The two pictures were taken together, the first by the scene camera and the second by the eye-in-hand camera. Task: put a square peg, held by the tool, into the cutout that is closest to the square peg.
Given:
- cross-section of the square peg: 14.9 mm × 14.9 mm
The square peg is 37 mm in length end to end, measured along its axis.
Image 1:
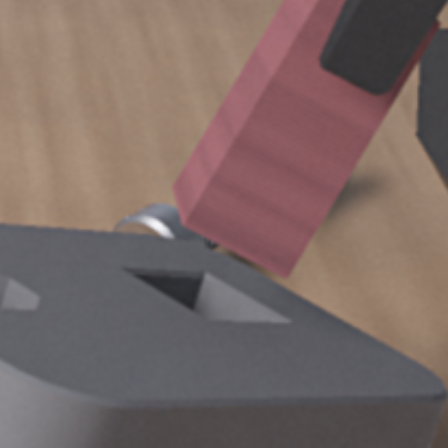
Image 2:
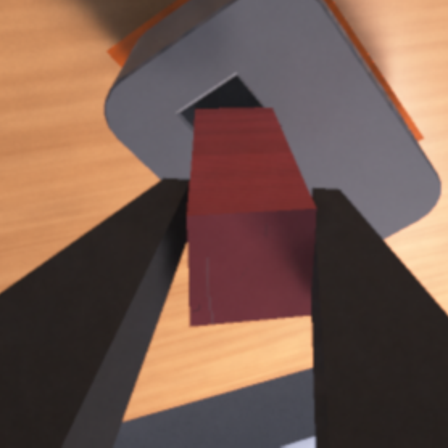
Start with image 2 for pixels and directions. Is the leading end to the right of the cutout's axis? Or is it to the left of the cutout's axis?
Right
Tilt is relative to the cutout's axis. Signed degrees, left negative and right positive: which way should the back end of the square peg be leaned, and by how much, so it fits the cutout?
-3.7°
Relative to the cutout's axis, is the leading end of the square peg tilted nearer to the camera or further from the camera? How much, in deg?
Further, 11.2°
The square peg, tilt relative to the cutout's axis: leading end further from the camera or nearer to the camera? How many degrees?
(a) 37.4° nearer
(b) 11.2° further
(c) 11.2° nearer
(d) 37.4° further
b
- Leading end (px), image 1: [228, 232]
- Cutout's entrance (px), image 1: [206, 295]
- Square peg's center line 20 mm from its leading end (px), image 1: [309, 97]
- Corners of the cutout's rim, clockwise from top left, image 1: [126, 269], [205, 273], [286, 320], [207, 318]
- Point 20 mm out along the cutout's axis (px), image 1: [257, 146]
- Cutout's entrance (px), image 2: [229, 119]
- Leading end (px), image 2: [234, 144]
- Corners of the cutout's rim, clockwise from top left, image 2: [178, 113], [236, 75], [278, 125], [222, 160]
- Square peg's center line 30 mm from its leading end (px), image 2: [247, 234]
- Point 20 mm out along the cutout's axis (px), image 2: [226, 179]
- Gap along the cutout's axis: 0.87 cm
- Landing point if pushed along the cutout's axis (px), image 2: [234, 121]
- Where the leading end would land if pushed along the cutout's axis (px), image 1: [205, 297]
